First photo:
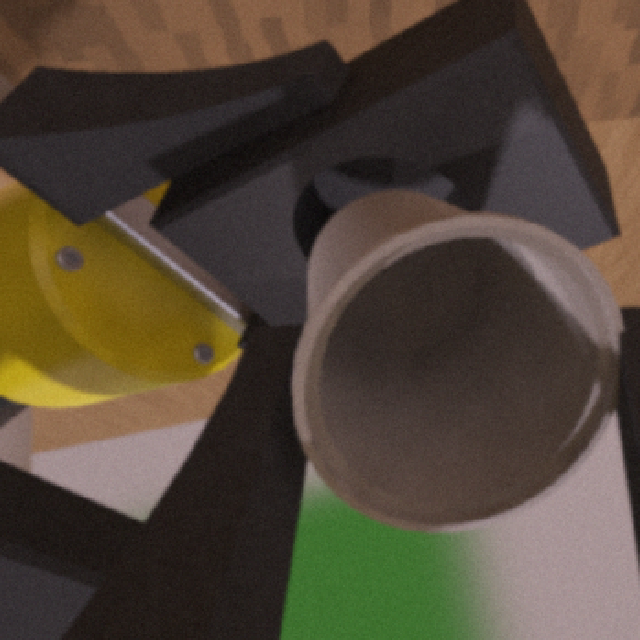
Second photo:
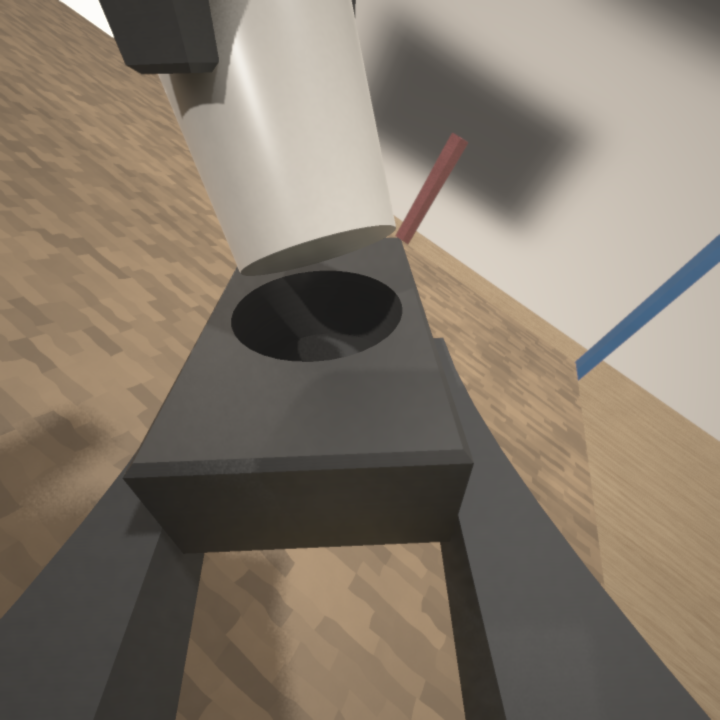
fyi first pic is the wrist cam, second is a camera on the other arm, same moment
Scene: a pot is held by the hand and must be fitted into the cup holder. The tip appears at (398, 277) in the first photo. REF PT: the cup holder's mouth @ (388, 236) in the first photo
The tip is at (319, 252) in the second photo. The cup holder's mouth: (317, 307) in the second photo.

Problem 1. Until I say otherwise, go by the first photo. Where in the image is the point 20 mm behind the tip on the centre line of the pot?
(425, 316)
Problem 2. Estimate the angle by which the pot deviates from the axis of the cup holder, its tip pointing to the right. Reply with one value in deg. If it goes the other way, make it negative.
-12
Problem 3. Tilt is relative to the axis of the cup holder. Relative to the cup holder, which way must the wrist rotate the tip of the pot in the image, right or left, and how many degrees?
Right, 12 degrees
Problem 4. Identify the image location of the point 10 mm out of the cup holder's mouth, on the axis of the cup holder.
(383, 277)
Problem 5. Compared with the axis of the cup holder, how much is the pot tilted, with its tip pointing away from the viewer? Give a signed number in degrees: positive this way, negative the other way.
30
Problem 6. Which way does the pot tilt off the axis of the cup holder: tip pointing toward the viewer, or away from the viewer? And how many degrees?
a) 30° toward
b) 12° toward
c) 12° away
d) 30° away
d
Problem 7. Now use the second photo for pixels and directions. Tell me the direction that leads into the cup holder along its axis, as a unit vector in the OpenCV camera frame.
[0.02, 0.77, 0.64]
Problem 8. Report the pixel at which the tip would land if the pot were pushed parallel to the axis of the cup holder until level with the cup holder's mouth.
(324, 302)
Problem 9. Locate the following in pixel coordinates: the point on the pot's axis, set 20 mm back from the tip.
(283, 133)
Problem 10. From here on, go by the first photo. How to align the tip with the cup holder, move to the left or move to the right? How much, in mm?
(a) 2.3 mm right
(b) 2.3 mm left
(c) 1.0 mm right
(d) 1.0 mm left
b
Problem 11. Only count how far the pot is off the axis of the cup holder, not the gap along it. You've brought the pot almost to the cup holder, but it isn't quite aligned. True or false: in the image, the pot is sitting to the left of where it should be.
False
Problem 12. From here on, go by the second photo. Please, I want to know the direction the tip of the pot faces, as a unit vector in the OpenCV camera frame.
[0.28, 0.94, 0.17]
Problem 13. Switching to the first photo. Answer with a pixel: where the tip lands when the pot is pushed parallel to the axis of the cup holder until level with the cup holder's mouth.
(402, 236)
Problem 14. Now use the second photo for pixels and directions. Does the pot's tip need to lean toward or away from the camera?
It needs to lean away from the camera.
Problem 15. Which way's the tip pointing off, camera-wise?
Toward the camera.
